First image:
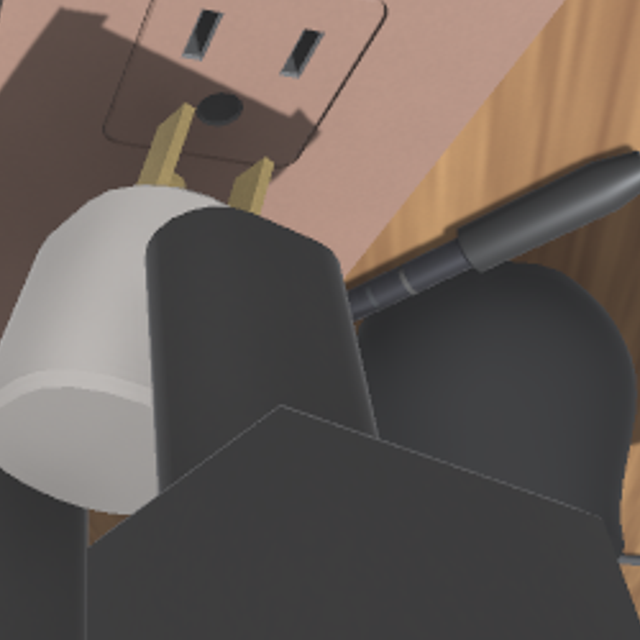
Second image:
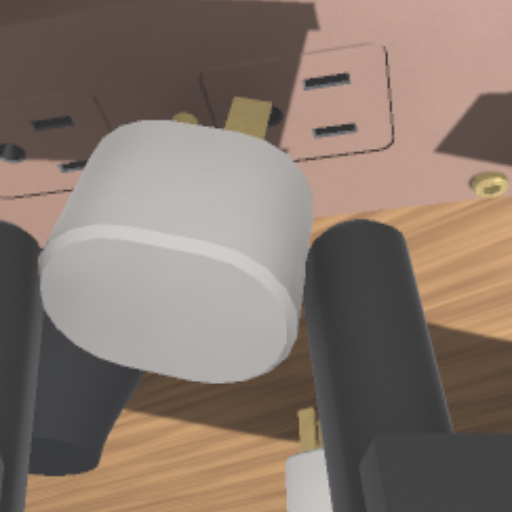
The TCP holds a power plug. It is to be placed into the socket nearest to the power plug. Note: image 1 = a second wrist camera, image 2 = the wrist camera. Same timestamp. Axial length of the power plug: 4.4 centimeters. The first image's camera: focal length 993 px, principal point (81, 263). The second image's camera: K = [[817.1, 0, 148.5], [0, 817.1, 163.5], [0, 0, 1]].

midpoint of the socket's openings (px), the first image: (236, 76)
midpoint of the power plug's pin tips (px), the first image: (194, 160)
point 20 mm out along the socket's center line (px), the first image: (257, 201)
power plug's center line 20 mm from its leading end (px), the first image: (153, 280)
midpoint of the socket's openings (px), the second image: (299, 111)
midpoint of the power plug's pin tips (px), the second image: (219, 128)
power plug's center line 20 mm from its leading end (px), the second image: (196, 199)
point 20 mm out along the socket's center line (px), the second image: (307, 209)
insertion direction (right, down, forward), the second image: [0.05, -0.79, 0.61]
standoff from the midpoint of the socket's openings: 1.9 mm
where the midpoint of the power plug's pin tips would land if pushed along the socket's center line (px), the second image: (219, 120)
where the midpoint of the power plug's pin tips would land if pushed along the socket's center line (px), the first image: (192, 150)

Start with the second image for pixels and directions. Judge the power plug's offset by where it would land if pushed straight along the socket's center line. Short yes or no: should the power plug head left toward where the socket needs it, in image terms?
No

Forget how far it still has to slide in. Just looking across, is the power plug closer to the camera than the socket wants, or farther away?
farther away

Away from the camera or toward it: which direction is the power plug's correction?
Toward the camera.

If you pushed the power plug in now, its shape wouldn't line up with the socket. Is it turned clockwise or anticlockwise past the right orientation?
It's turned clockwise past it.

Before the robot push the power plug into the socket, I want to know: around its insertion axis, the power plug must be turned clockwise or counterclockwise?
Counterclockwise

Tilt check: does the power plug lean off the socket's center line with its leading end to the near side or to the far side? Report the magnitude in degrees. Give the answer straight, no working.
17° to the far side

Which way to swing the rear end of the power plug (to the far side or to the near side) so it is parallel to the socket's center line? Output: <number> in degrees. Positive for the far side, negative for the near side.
+17

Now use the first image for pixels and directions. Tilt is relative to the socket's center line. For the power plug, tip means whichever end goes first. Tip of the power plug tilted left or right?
Right

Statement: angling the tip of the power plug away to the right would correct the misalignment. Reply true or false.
false
